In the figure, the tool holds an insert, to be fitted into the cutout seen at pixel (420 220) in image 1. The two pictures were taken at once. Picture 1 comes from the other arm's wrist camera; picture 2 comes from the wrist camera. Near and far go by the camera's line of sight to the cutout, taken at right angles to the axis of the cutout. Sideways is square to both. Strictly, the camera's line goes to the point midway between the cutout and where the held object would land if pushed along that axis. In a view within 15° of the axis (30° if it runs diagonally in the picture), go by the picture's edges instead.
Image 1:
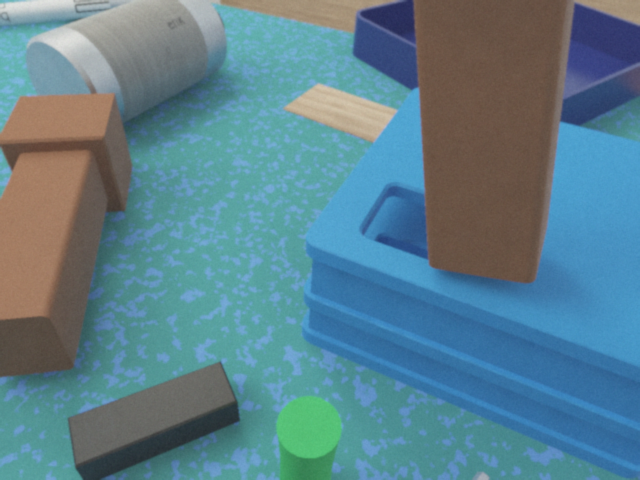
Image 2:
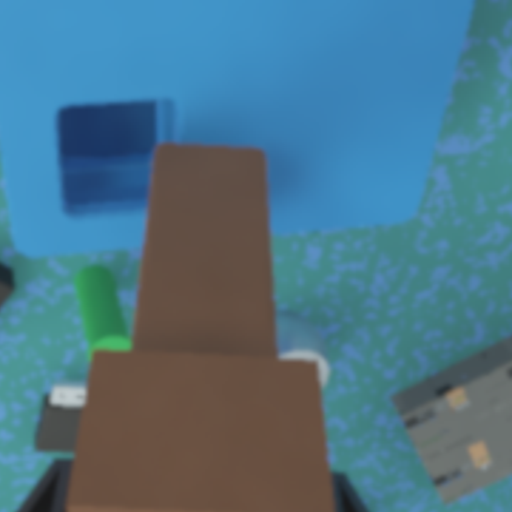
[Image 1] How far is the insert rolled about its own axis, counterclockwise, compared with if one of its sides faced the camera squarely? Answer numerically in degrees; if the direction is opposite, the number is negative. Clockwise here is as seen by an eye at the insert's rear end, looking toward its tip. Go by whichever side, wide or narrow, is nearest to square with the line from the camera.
-10.0
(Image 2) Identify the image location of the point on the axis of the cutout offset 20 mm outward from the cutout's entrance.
(134, 205)
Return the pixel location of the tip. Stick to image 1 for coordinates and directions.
(488, 243)
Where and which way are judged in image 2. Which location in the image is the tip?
(207, 195)
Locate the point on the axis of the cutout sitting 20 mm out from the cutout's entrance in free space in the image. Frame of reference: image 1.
(433, 167)
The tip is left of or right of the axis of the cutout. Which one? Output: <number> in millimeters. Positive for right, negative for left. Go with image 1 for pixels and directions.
20.7
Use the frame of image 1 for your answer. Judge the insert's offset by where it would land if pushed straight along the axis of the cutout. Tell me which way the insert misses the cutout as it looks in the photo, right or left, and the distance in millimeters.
Right, 20.7 millimeters
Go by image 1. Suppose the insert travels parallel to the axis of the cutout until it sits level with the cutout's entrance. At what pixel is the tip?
(482, 259)
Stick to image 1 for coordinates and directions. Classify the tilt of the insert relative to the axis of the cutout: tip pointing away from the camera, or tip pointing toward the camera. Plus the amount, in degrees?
toward, 1.4°
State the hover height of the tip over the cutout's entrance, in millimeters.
6.2 mm
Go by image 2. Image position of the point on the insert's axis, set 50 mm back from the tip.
(203, 319)
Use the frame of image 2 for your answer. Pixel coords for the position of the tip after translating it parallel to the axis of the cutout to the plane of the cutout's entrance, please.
(202, 183)
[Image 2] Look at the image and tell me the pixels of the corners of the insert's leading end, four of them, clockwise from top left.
(154, 141), (267, 147), (256, 245), (153, 239)
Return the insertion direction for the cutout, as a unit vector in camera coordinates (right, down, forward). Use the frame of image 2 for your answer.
[-0.22, -0.73, 0.65]
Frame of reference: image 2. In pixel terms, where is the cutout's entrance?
(120, 161)
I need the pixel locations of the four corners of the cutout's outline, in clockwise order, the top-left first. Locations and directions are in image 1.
(391, 181), (476, 208), (454, 266), (358, 233)
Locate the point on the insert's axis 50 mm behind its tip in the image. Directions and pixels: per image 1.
(495, 66)
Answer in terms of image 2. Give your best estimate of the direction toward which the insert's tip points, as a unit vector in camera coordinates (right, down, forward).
[0.03, -0.73, 0.68]
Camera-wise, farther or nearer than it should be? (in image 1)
Nearer
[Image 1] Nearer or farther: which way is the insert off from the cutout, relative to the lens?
Nearer
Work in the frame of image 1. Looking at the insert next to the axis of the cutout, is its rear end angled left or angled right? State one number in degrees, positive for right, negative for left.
-14.3
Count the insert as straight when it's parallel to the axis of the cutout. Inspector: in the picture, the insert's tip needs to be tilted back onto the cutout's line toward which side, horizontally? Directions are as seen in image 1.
Left
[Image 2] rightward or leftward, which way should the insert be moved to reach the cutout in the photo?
leftward
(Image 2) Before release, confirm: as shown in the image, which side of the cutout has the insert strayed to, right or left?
Right
